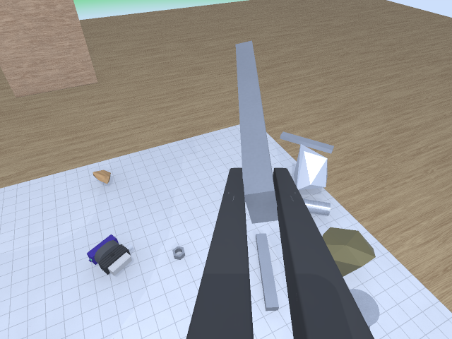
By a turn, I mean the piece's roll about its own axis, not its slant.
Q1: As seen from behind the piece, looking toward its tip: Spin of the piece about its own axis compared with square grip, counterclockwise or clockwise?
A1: Counterclockwise

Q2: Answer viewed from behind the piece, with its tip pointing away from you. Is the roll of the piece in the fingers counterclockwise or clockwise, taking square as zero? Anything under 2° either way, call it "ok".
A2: Counterclockwise

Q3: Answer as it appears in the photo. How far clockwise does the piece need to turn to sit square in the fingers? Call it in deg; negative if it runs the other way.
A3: 13.0
